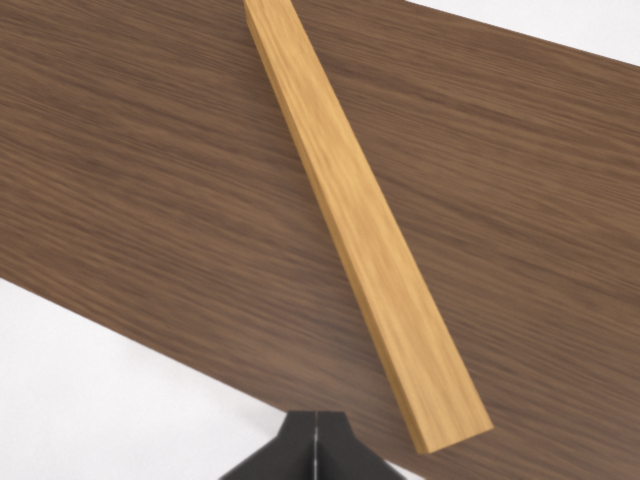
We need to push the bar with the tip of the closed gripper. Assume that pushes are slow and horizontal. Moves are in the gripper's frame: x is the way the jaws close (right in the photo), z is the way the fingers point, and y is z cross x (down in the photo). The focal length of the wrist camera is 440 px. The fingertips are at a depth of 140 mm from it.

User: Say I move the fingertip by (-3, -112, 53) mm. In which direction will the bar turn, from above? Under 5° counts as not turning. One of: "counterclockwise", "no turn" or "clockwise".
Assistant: no turn

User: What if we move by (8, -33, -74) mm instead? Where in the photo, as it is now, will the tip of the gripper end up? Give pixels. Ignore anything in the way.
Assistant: (365, 439)

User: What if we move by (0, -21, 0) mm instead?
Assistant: (317, 376)

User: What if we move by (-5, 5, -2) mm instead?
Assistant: (299, 463)
